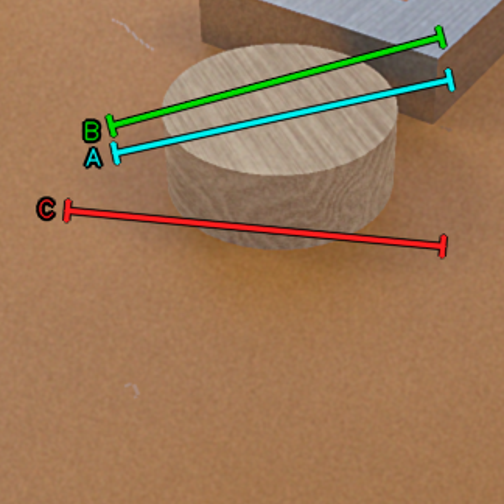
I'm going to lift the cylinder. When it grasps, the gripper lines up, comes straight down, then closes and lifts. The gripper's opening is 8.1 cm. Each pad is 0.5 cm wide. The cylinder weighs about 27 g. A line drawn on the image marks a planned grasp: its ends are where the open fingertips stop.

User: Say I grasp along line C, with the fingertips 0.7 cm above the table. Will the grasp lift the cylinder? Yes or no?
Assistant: No
